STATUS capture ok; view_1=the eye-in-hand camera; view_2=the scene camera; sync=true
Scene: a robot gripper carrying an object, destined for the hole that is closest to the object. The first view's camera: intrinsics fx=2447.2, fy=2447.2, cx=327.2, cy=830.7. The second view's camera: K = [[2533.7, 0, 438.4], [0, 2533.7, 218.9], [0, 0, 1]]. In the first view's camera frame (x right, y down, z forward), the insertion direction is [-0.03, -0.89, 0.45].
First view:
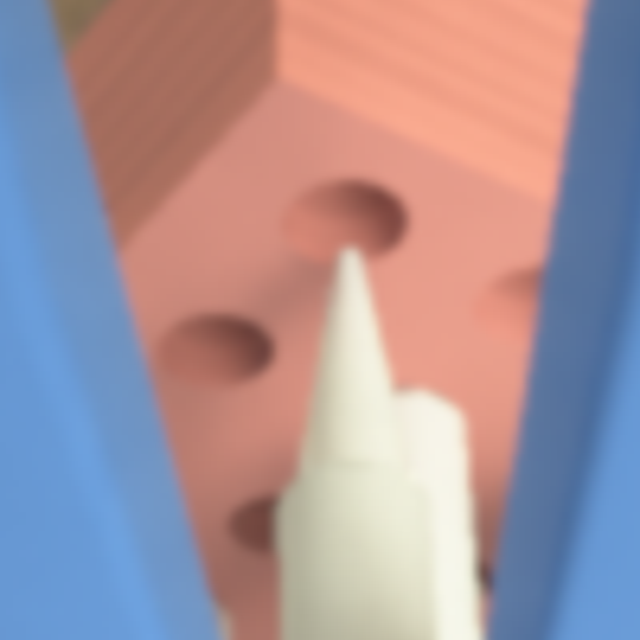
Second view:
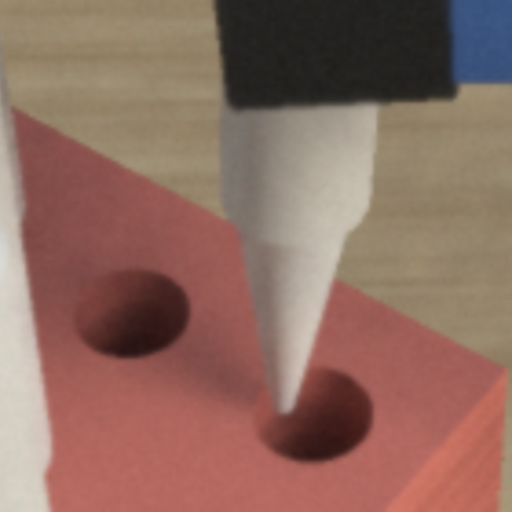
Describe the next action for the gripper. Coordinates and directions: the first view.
Tilt the object's tail end 4° away from the camera, pivoting on its leading end. Move the object 2.5 mm towards the camera. Then push it straight in.
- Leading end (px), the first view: (348, 258)
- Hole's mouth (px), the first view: (345, 223)
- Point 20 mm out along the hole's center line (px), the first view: (355, 432)
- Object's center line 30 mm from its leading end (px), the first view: (357, 564)
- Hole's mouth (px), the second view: (312, 414)
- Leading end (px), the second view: (282, 404)
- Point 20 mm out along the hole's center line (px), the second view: (308, 251)
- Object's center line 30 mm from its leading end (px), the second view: (297, 145)
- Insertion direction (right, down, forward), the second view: [-0.02, 0.68, 0.73]
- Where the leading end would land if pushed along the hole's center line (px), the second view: (283, 415)
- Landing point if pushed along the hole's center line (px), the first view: (347, 243)

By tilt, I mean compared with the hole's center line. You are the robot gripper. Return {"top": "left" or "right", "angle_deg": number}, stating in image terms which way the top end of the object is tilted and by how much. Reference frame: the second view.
{"top": "right", "angle_deg": 4}

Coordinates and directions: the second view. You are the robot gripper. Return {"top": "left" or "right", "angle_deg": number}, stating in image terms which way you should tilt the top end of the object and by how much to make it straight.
{"top": "left", "angle_deg": 4}
